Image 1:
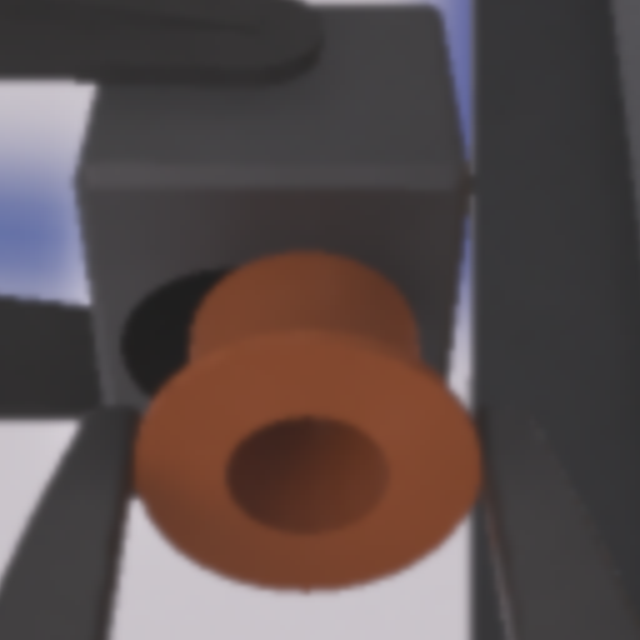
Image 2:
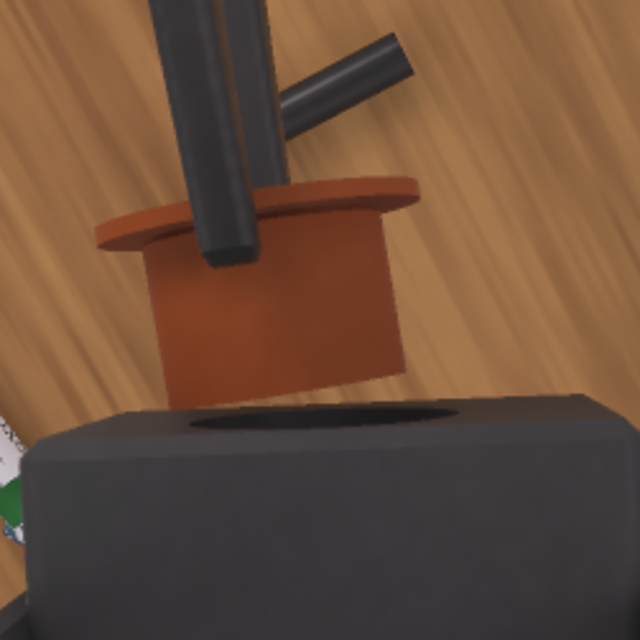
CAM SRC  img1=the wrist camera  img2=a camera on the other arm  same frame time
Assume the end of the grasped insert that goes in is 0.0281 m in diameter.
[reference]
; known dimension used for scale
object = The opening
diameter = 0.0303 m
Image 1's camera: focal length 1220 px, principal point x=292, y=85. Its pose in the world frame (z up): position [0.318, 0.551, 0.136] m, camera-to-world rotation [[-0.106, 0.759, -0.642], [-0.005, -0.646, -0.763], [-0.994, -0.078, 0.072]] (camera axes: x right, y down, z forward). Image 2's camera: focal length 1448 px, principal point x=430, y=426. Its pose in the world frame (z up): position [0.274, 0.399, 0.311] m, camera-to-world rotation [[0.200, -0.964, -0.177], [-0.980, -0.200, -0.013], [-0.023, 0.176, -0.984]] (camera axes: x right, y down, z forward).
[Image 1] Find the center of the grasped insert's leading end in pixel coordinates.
x=304, y=343

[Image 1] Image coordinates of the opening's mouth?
x=237, y=352

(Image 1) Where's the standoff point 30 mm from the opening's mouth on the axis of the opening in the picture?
x=225, y=562

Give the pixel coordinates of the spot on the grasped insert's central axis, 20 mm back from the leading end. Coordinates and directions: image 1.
x=307, y=464

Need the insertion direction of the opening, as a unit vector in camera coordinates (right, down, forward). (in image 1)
[0.01, -0.59, 0.81]

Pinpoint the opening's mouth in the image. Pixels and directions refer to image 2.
x=324, y=417

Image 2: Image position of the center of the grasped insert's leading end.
x=289, y=391

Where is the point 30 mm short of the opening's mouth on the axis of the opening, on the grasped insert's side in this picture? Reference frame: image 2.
x=312, y=148

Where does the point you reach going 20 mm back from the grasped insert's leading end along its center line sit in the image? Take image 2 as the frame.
x=260, y=223

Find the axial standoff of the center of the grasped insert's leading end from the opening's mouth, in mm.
2.7 mm

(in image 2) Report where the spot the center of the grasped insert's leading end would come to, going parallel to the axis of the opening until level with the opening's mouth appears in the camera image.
x=290, y=413

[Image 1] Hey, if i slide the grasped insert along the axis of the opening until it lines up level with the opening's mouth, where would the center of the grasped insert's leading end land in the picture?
x=304, y=327

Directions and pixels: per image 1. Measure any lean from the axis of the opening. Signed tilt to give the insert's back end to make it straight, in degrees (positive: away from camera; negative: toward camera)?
+7°

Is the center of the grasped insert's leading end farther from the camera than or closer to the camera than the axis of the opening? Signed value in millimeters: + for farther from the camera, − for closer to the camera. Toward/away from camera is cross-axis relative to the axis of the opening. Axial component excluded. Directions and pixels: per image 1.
-5.0

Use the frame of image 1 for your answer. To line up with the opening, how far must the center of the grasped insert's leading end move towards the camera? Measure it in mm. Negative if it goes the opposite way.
-5.0

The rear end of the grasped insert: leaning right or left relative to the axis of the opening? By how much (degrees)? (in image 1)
0°

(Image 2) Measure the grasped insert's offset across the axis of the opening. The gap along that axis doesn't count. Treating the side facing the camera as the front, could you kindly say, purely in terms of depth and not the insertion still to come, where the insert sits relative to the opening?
Behind it

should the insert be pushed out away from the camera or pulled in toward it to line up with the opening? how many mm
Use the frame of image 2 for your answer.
pulled in toward the camera, 9.1 mm

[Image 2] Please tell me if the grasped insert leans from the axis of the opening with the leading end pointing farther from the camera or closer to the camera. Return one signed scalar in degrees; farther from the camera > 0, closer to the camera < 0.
-1
